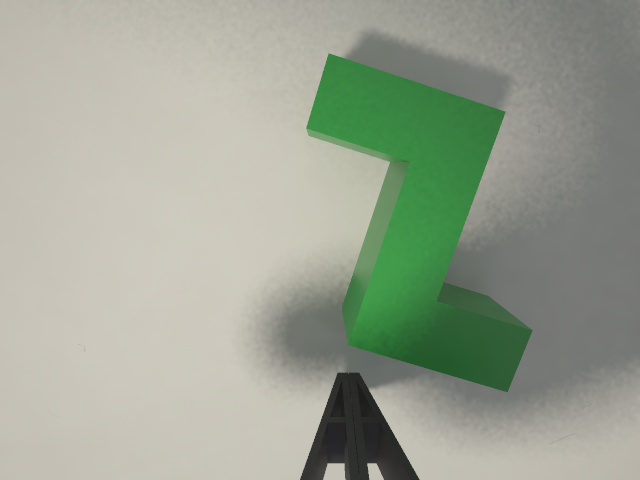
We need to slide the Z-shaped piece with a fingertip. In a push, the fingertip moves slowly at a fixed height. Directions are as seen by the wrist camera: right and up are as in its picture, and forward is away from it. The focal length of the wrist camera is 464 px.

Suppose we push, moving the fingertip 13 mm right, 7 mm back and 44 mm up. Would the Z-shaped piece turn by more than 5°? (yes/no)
no

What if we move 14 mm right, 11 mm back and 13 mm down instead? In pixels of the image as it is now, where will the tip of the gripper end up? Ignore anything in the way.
(394, 442)

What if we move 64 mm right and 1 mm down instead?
(540, 393)

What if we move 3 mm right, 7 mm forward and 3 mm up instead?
(354, 374)
